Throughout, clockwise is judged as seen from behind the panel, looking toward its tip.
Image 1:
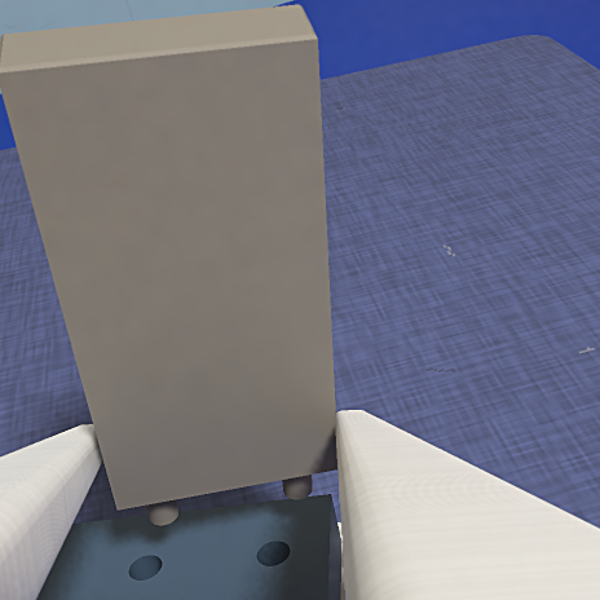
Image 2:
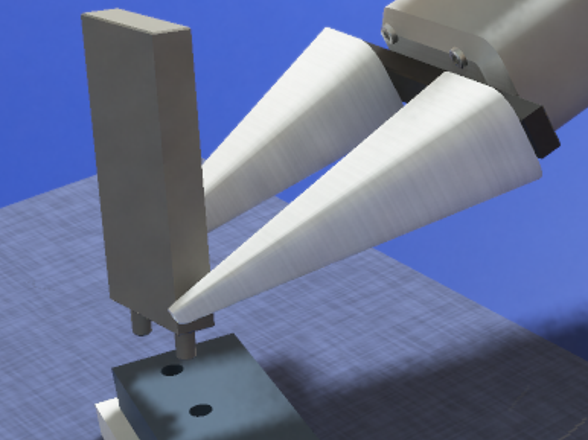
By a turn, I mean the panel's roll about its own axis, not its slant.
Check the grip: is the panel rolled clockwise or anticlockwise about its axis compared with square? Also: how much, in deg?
Anticlockwise, 9.6°
